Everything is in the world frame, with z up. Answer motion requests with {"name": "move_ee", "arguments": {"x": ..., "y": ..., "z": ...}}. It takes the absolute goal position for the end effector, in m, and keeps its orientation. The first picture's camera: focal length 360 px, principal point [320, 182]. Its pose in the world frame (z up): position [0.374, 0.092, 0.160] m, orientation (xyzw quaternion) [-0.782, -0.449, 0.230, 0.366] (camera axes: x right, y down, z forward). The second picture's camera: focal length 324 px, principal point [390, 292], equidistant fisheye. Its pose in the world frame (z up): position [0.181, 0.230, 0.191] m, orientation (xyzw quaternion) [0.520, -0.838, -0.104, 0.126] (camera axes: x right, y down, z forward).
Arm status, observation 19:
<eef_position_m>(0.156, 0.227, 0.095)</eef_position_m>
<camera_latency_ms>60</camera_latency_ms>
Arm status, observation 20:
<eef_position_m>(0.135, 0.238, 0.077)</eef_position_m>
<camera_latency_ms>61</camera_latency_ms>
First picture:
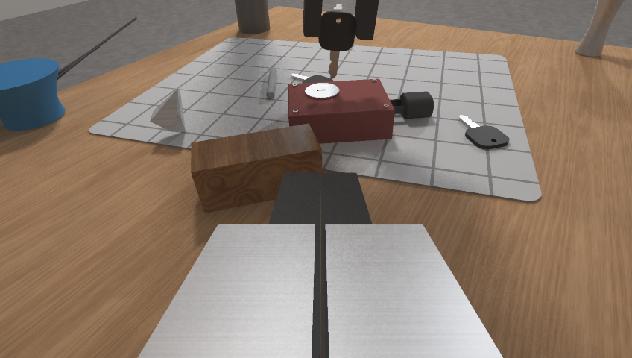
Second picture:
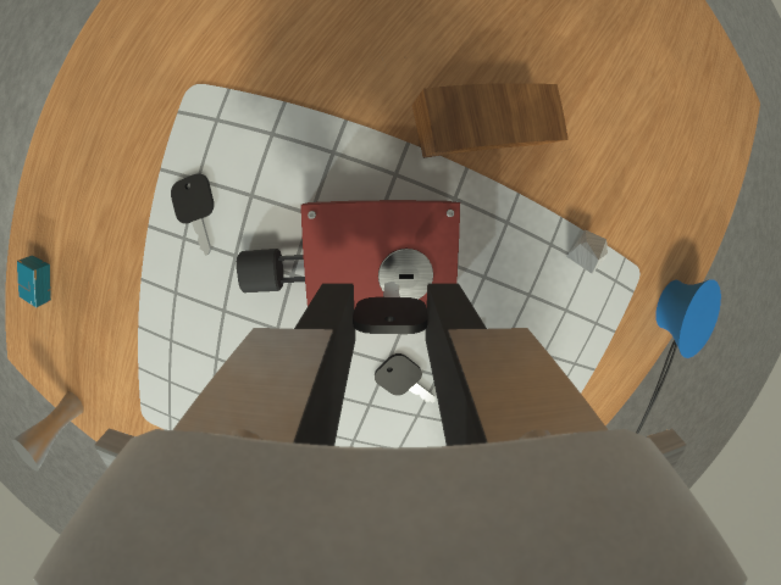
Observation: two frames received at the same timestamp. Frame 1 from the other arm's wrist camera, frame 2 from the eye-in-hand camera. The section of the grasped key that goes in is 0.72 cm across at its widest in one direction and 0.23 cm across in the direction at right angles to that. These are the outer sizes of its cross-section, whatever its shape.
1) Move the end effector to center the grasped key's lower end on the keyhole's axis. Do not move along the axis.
{"name": "move_ee", "arguments": {"x": 0.132, "y": 0.230, "z": 0.077}}
